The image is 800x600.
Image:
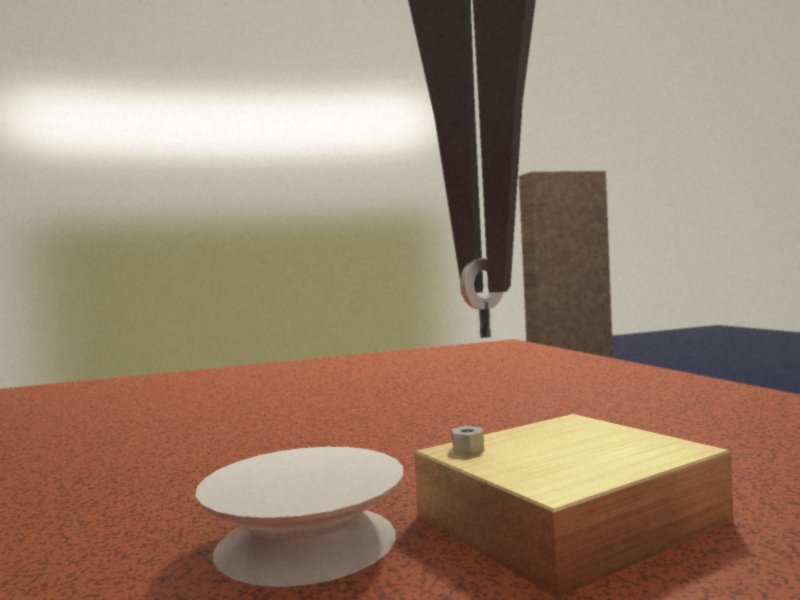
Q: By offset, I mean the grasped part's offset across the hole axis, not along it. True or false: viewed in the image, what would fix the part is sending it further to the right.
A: False
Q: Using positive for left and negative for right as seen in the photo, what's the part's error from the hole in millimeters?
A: -7 mm
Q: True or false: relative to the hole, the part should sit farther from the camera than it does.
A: False
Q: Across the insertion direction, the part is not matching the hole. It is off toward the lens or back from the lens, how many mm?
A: Back from the lens, 4 mm.
